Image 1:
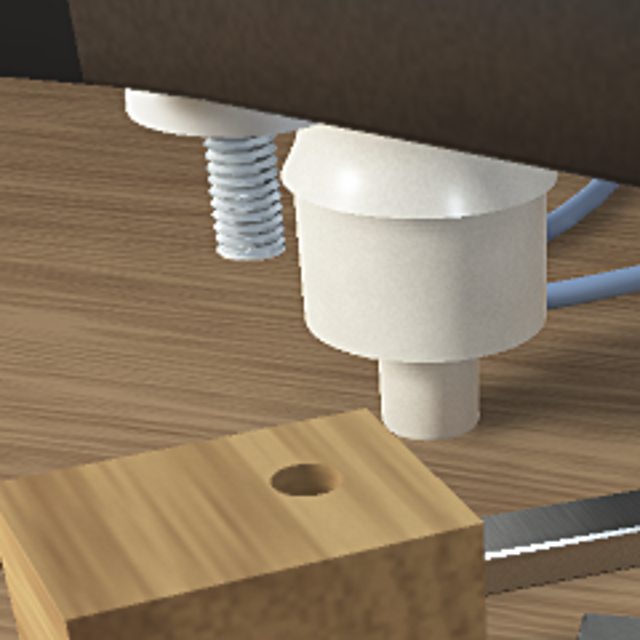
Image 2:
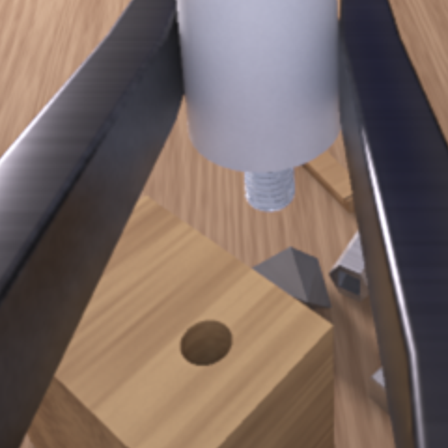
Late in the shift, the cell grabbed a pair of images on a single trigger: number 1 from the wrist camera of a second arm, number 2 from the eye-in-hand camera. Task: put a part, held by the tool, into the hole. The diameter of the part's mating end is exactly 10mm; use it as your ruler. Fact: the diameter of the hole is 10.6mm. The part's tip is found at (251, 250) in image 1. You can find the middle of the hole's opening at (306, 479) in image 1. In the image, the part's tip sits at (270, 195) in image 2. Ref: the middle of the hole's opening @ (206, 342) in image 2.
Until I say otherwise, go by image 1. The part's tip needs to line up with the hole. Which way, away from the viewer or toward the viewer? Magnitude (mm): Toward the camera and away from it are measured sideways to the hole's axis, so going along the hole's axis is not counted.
18.6 mm toward
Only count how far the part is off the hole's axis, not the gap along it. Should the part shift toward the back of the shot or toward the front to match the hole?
Toward the front
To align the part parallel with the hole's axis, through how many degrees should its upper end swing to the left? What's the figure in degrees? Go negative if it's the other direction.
0.0
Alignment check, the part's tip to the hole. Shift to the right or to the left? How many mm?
4.5 mm right
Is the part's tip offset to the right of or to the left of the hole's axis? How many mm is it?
4.5 mm left
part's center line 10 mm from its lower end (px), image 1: (243, 178)
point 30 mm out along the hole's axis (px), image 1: (286, 273)
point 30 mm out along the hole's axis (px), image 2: (192, 236)
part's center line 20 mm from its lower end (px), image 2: (265, 116)
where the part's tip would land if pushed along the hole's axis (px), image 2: (276, 286)
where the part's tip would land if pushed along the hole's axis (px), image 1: (270, 427)
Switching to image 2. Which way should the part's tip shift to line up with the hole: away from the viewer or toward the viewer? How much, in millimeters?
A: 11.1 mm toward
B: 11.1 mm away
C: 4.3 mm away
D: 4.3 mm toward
A
